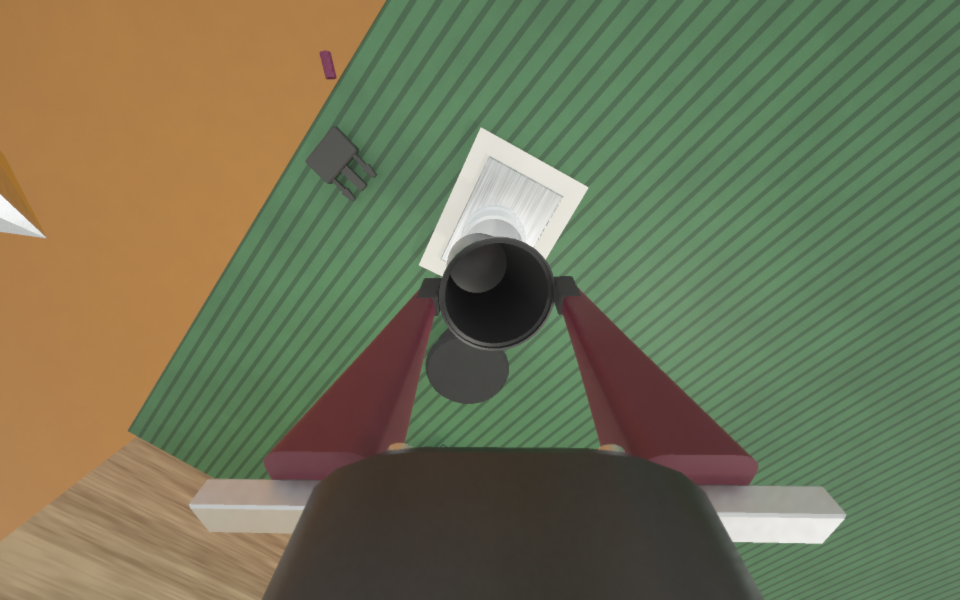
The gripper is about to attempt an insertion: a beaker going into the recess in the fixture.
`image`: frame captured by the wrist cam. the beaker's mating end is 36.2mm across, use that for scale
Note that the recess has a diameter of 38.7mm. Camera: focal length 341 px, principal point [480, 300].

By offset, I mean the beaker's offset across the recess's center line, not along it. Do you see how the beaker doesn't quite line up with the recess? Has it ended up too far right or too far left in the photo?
It's ended up too far left.

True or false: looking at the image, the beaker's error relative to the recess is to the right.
False

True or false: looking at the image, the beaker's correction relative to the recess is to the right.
True

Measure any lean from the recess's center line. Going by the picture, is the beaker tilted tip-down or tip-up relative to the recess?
tip-down

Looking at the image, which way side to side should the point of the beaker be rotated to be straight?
Right

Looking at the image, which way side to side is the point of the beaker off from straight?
Left

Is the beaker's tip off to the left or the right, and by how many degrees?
The left, 9.9°

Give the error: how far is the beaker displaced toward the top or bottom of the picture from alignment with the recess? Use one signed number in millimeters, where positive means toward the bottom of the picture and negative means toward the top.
+3.4 mm

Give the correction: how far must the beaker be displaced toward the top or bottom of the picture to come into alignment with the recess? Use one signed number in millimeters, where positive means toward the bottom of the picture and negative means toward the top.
-3.4 mm
